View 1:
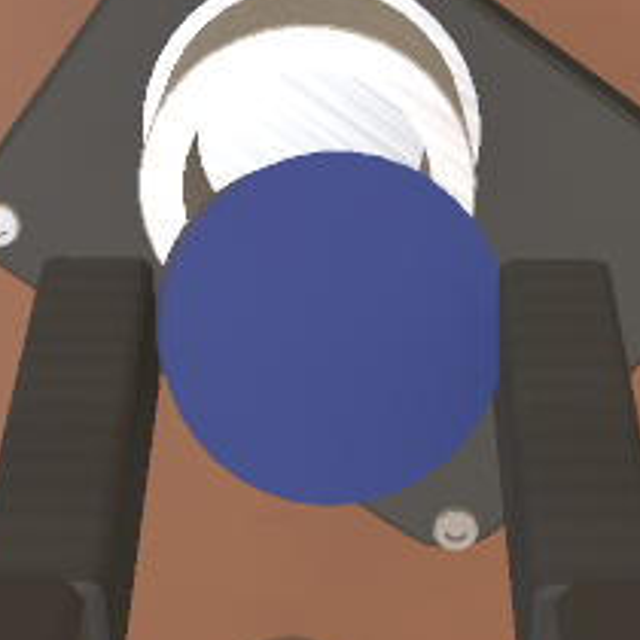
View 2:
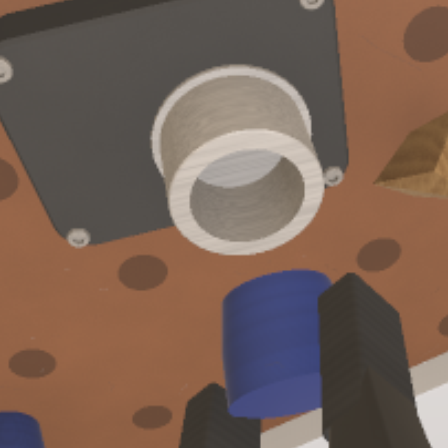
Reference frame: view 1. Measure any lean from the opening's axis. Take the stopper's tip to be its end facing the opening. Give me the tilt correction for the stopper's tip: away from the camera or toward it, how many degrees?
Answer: Toward the camera, 17°
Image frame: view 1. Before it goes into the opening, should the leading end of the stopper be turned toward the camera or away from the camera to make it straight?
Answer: toward
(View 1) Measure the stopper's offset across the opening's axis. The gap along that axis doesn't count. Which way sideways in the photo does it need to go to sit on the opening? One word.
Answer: right
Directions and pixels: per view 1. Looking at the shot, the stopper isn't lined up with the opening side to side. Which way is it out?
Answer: Left
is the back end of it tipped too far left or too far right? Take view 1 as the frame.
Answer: right
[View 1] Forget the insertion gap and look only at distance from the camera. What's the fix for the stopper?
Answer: Move it toward the camera.
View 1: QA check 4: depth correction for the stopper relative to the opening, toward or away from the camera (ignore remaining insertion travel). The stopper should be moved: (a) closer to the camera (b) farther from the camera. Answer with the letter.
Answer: a
